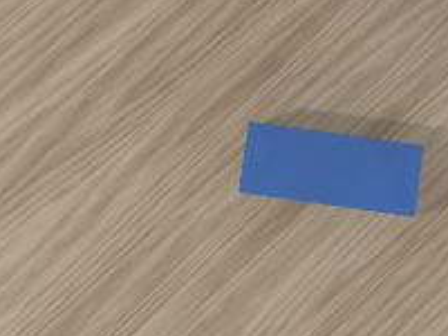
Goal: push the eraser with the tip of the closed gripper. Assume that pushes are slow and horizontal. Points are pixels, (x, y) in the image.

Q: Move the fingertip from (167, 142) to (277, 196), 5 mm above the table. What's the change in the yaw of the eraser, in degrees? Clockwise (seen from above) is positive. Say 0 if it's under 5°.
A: -24

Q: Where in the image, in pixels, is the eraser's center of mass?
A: (331, 169)
